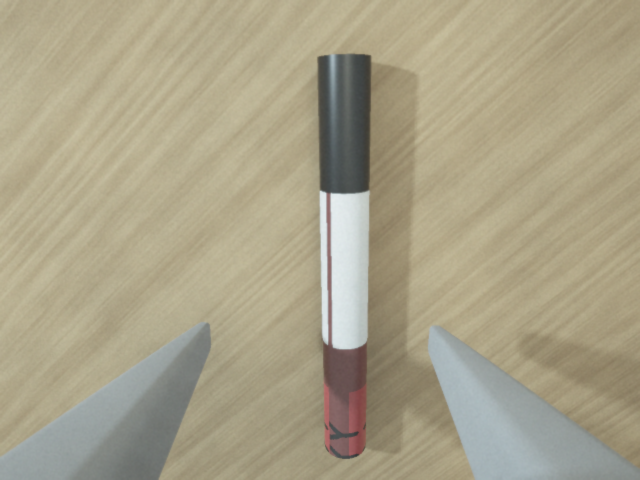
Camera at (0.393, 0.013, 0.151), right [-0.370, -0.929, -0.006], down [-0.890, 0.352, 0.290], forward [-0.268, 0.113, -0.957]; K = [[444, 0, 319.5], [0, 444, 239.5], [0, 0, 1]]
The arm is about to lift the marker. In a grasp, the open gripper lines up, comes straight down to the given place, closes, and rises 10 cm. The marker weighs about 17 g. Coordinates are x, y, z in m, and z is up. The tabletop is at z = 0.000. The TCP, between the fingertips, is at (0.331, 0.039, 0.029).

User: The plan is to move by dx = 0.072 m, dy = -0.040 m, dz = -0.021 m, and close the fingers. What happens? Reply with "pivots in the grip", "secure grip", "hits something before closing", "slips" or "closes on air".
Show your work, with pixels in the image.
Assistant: Open fingertips: (244, 53) and (468, 56)
Their height above the table: 0.008 m
Way in: clear.
The fingers overlap it by 0.009 m from their tips.
Width at the pads: 0.015 m
Once gripped, the pads press on it head-on.
Weight: about 17 g
Center of mass: (344, 274), 0.069 m horizontally from the middle of where it's gripped
The pads can hold that.
Answer: secure grip
